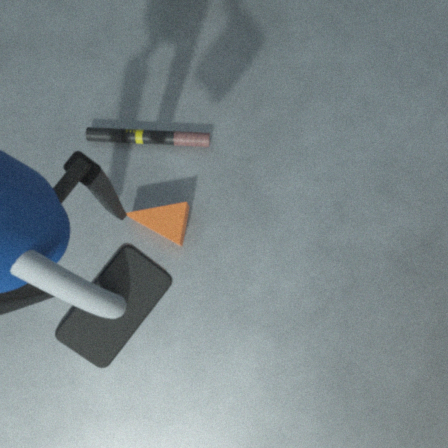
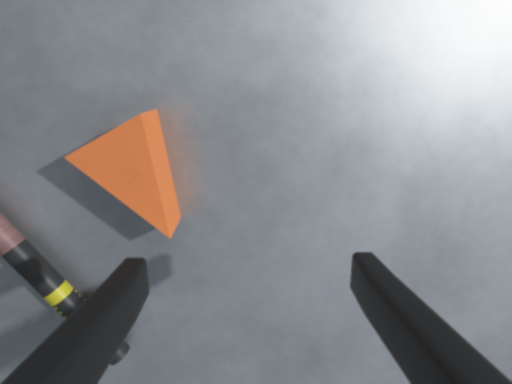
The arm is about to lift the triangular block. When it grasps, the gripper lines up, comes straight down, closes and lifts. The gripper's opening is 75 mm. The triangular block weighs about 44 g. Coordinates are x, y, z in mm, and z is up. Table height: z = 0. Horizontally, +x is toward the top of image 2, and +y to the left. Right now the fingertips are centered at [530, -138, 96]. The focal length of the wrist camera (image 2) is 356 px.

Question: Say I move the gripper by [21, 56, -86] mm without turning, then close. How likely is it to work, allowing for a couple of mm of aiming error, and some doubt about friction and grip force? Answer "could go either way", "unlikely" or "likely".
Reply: likely

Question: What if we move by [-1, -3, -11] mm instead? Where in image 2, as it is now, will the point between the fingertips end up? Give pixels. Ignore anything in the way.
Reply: [256, 261]

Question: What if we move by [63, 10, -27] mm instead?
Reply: [224, 94]

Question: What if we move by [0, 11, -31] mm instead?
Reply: [224, 239]

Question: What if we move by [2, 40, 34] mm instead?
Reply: [105, 333]
